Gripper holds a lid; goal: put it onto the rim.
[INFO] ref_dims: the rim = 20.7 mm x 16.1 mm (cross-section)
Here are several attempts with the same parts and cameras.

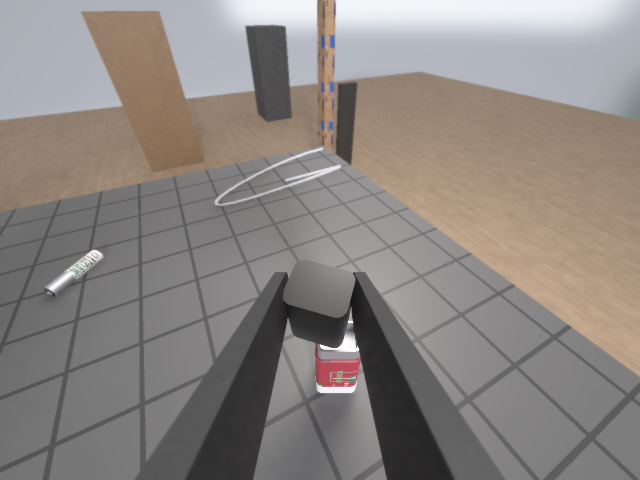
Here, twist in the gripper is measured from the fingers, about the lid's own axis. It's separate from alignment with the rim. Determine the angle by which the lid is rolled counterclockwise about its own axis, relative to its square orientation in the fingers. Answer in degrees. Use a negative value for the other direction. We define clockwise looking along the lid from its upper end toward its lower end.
-17.2

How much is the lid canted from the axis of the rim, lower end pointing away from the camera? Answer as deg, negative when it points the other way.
10.4

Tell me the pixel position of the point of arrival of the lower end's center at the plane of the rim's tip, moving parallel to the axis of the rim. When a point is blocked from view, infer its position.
(320, 335)

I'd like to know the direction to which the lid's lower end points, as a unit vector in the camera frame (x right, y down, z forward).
[0.02, 0.63, 0.78]

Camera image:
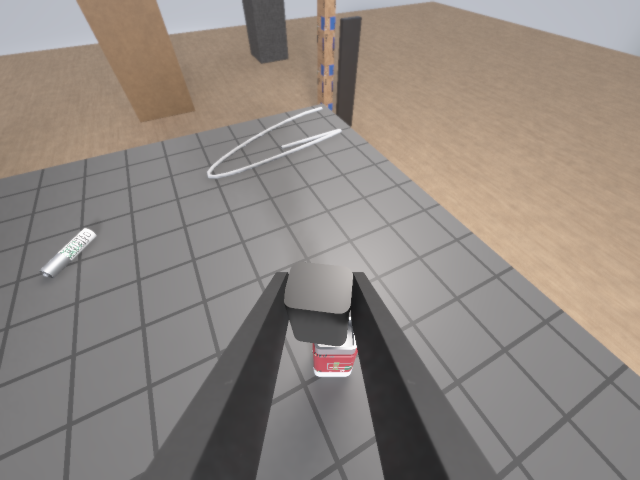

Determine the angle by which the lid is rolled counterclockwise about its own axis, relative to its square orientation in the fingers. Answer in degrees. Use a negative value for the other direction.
-8.5

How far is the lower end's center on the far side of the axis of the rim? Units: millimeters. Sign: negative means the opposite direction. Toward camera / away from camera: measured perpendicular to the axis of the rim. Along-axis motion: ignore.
-0.6

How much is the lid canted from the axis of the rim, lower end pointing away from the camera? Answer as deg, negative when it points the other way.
-0.1

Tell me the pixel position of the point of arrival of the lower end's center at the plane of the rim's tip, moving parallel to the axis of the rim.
(321, 332)

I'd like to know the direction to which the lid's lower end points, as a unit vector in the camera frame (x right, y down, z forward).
[0.04, 0.64, 0.77]

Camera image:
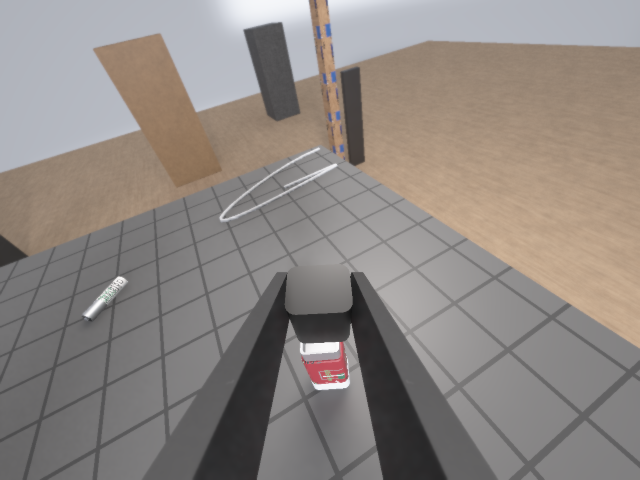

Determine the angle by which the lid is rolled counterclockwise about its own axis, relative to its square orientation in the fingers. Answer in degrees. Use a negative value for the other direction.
1.6

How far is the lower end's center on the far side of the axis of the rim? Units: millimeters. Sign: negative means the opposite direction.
-5.2

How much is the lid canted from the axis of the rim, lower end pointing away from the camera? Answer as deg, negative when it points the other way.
11.4

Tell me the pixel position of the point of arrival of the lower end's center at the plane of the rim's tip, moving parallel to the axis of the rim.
(329, 344)

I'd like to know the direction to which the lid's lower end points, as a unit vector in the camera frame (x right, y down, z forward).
[0.06, 0.60, 0.79]
